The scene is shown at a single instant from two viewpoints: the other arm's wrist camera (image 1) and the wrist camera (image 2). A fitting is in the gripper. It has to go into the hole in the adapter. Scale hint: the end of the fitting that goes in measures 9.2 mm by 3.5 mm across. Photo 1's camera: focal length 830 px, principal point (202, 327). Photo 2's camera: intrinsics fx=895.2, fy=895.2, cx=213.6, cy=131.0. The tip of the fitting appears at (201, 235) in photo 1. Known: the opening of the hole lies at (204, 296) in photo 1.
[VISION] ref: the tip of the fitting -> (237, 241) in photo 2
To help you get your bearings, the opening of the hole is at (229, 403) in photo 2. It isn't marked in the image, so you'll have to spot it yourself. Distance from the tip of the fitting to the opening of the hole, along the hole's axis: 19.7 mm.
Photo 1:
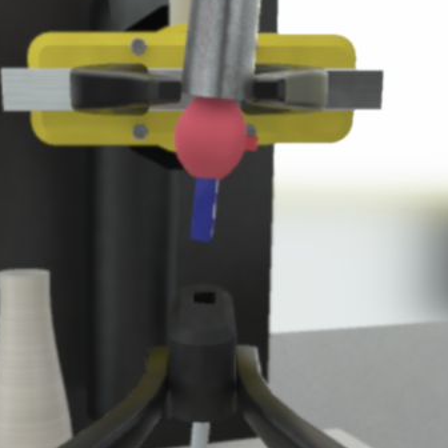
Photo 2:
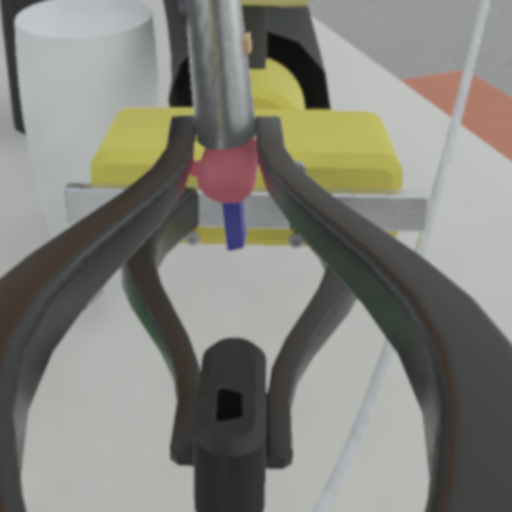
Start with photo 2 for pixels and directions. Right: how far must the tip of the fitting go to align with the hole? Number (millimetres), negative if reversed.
-1.3
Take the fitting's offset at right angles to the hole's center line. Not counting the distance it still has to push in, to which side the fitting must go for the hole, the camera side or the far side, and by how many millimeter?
To the camera side, 28.6 mm.
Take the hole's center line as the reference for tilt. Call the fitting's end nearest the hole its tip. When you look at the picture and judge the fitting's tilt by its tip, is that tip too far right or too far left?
The tip is too far right.
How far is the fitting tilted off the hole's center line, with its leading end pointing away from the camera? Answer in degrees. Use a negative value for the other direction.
0
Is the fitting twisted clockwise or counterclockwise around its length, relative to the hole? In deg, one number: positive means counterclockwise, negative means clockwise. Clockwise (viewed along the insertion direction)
-3
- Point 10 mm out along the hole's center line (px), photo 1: (204, 251)
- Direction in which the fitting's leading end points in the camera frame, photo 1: [-0.10, 0.95, 0.31]
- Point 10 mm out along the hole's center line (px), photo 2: (229, 356)
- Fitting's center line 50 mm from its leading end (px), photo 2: (213, 7)
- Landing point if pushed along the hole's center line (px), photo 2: (236, 323)
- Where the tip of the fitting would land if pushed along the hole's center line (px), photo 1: (201, 340)
